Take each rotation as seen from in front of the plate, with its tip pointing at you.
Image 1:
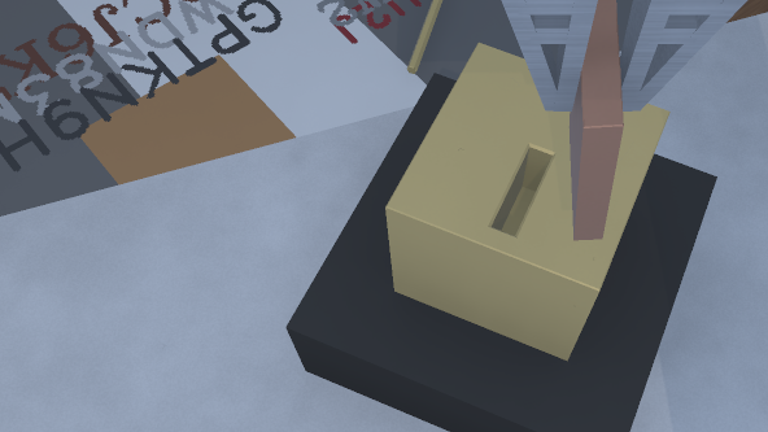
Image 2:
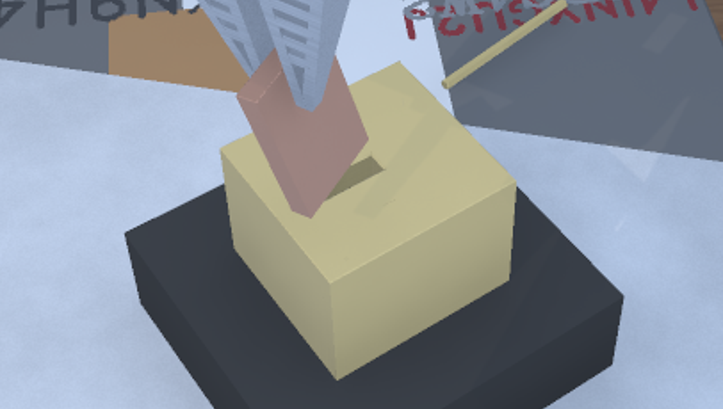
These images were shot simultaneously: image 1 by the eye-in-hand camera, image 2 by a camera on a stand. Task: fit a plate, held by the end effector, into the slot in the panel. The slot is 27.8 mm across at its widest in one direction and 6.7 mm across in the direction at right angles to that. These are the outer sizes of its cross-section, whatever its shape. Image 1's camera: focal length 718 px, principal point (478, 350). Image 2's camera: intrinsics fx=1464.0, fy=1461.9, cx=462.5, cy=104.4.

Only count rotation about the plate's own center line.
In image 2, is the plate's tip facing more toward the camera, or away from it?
away
